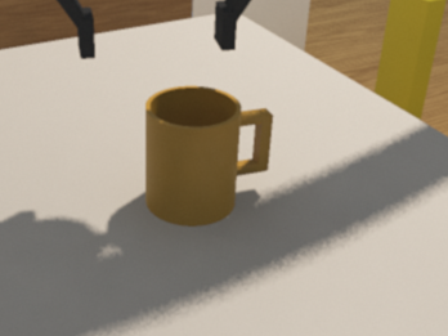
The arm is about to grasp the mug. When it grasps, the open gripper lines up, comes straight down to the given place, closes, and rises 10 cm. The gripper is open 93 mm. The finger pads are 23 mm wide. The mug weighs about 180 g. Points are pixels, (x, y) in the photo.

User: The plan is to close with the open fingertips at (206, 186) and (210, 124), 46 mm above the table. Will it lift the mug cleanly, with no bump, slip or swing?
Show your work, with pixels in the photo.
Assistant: Way in: clear.
The fingers overlap it by 38 mm from their tips.
Width at the pads: 69 mm
Once gripped, the pads press on it head-on.
Weight: about 180 g
Center of mass: (199, 160), 8 mm horizontally from the middle of where it's gripped
The pads can hold that.
Answer: Yes.
